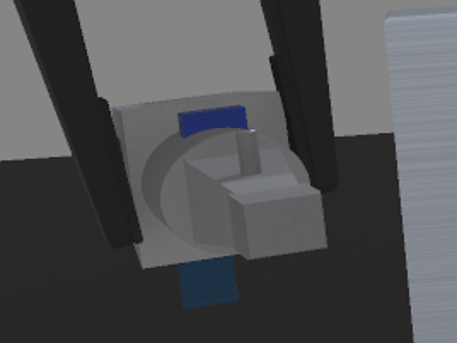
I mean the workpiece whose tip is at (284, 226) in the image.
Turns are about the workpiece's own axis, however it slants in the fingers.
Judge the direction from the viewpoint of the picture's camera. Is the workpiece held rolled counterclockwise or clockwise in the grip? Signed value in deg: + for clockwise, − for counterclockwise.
6.6
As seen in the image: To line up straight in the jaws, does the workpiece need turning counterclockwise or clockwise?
Counterclockwise
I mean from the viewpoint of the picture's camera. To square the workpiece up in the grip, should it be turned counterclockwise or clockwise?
Counterclockwise
